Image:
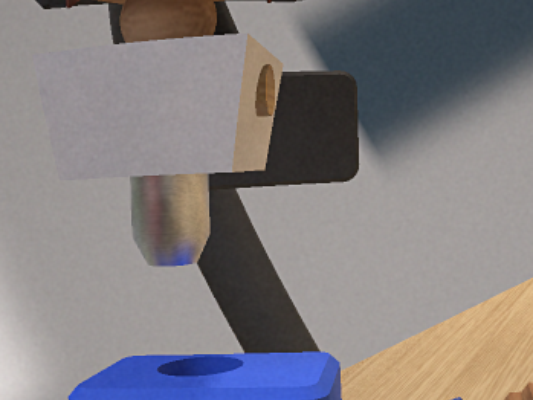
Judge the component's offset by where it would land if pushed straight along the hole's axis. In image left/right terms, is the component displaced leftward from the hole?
Yes

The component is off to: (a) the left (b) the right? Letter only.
a

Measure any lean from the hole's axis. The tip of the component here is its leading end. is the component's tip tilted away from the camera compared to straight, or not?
yes
